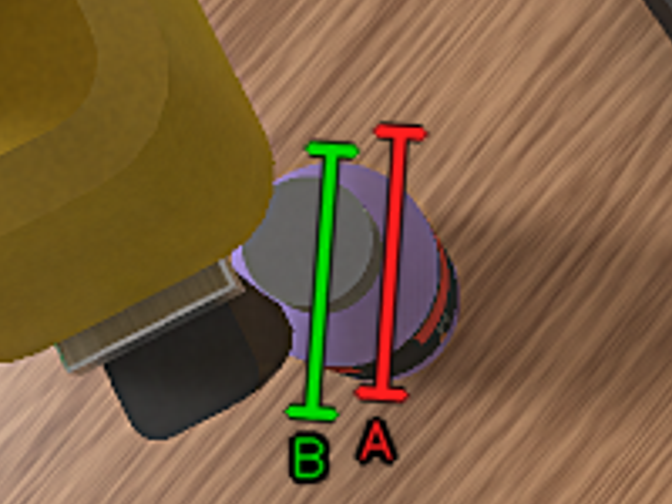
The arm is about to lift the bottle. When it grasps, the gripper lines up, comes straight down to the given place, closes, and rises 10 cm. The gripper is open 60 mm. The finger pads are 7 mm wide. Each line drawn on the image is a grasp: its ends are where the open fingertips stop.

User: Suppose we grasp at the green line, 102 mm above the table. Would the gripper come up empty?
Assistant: No.
